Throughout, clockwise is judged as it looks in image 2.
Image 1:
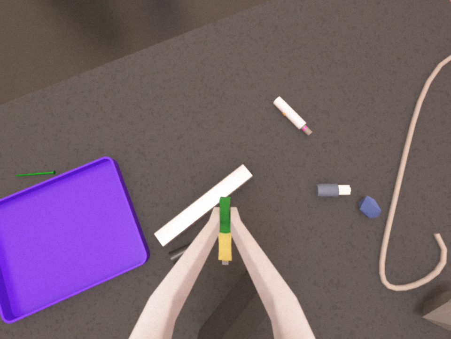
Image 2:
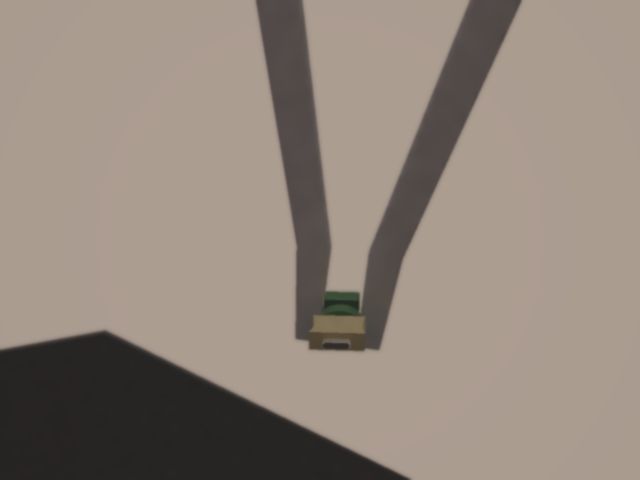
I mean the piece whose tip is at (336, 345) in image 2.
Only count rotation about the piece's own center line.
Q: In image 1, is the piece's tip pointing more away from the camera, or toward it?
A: Away
